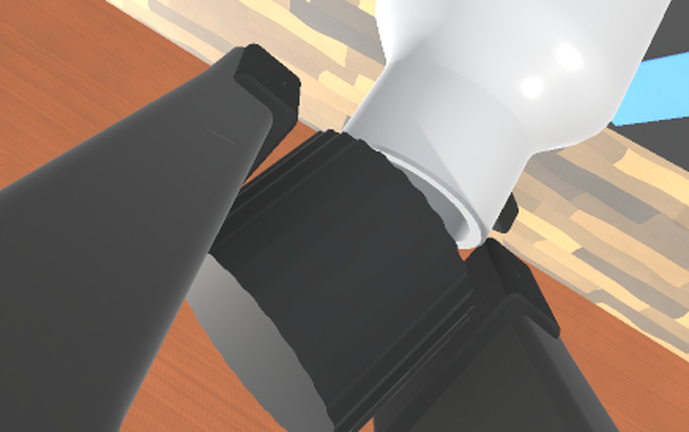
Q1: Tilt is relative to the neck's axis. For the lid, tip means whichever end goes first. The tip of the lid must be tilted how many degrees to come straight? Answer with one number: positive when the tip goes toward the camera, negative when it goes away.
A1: +7°
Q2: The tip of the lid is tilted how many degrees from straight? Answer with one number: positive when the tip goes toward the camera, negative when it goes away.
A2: -7°
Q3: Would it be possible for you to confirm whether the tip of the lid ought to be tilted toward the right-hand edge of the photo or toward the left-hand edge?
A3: It ought to be tilted toward the left-hand edge.
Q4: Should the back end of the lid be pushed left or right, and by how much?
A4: Right, 17°
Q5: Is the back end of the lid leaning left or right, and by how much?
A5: Left, 17°
